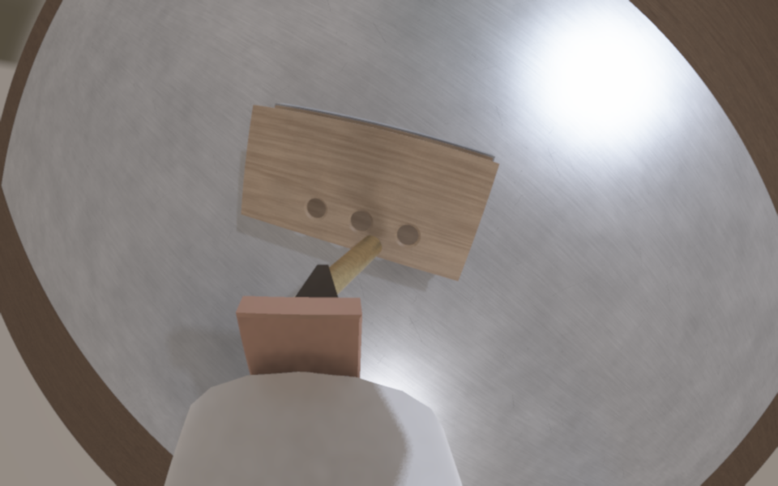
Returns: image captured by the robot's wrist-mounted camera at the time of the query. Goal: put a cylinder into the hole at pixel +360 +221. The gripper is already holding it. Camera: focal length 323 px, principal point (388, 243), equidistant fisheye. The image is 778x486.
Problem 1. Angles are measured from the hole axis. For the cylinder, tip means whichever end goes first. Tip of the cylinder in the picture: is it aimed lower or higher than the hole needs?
higher

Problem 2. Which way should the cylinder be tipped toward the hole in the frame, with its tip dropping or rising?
dropping

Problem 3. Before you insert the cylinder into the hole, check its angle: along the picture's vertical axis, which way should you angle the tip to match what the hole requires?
Down

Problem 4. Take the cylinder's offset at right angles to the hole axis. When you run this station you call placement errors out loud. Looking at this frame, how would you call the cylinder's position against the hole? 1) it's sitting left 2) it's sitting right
2

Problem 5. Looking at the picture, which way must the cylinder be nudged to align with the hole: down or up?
Up

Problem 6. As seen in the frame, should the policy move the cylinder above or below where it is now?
Above

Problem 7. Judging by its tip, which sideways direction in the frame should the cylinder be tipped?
Left

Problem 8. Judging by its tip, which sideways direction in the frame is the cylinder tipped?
Right

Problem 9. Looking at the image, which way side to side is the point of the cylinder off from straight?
Right
